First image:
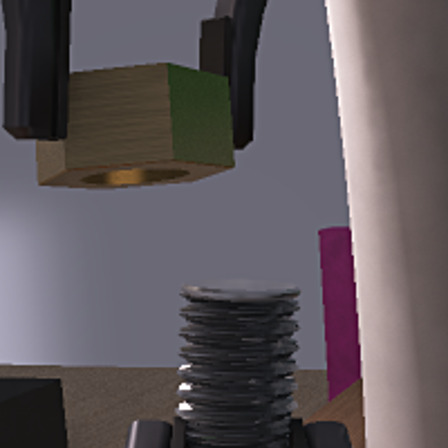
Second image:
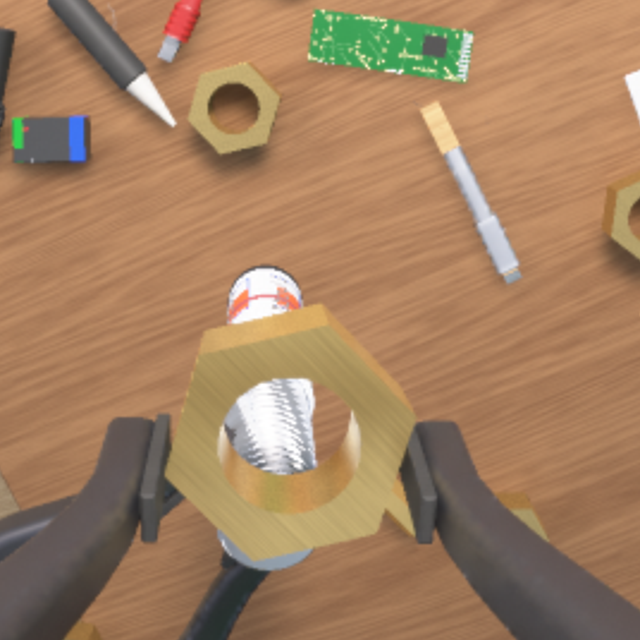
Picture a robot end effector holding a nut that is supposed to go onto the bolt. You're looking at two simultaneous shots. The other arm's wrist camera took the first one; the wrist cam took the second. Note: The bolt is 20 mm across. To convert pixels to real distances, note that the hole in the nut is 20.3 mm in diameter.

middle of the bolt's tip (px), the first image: (240, 284)
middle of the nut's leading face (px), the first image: (134, 176)
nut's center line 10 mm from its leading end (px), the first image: (131, 123)
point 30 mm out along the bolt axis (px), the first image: (245, 95)
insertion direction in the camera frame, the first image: [-0.03, 0.99, 0.11]
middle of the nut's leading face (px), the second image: (286, 413)
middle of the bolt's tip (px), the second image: (270, 529)
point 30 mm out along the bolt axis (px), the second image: (272, 625)
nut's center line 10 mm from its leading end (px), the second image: (288, 432)
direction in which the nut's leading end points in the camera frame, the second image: [-0.02, -0.15, 0.99]
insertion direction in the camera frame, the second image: [-0.02, -0.29, 0.96]
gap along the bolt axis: 16.8 mm
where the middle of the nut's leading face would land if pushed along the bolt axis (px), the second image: (284, 372)
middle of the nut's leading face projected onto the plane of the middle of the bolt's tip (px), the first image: (132, 268)
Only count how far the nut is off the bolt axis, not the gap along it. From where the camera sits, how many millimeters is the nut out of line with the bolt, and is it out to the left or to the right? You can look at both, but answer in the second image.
3.5 mm, to the right
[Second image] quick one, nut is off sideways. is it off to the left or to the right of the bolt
to the right
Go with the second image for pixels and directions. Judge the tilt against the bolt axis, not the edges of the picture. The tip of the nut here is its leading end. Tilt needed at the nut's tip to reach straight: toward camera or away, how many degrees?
Toward, 9°
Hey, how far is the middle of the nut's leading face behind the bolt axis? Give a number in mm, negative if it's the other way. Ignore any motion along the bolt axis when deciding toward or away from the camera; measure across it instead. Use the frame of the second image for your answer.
-31.3
